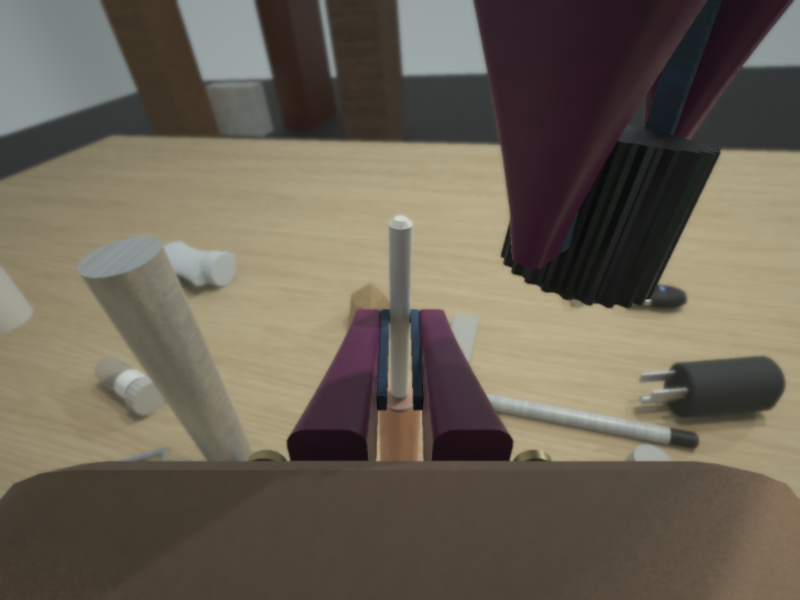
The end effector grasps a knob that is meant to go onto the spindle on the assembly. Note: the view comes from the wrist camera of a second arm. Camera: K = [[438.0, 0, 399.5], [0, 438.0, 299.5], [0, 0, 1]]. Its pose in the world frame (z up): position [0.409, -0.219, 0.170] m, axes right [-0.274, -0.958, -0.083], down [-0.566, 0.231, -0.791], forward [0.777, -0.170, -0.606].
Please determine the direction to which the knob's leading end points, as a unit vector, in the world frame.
[-0.06, 0.23, -0.97]
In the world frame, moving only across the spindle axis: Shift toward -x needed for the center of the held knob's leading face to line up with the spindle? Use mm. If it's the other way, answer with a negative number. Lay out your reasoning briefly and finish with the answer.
Move to the right ≈ -33.5 mm, along [-0.46, -0.88, -0.09]
Move further from the camera ≈ 17.0 mm, along [0.89, -0.46, -0.02]
x: -33.5 × -0.46 + 17.0 × 0.89 = 30.5 mm
Final answer: -30.5
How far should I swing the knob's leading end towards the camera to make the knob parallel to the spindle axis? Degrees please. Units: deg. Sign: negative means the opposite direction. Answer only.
-8
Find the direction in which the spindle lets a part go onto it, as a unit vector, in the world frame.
[0.02, 0.08, -1.00]
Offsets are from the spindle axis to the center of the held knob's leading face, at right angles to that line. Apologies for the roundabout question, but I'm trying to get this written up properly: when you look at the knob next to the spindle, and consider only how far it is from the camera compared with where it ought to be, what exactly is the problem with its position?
It's too close to the camera
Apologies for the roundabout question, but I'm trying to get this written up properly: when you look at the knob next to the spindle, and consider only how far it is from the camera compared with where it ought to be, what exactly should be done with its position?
Move it farther from the camera
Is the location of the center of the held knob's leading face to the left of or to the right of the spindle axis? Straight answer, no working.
right
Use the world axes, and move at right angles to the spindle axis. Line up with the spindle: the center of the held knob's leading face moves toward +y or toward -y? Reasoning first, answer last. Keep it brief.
Move to the right ≈ -33.5 mm, along [-0.46, -0.88, -0.09]
Move further from the camera ≈ 17.0 mm, along [0.89, -0.46, -0.02]
y: -33.5 × -0.88 + 17.0 × -0.46 = 21.7 mm
Final answer: +y
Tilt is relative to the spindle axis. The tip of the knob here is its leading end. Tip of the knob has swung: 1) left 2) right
1
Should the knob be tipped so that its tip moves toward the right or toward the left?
Its tip should move toward the right.
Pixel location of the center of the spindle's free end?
(400, 218)
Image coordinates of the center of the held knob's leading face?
(573, 269)
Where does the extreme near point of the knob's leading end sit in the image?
(585, 302)
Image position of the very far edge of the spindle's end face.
(401, 215)
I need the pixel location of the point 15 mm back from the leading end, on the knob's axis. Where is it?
(605, 182)
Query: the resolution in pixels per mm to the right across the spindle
4.6
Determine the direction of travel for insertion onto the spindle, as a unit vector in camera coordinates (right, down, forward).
[0.00, 0.79, 0.61]
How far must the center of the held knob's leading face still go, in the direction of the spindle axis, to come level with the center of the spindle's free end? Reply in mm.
2.3 mm
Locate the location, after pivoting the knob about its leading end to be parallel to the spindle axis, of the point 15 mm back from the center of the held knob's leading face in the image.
(597, 186)
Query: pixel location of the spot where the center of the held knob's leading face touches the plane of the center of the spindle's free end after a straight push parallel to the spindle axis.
(570, 280)
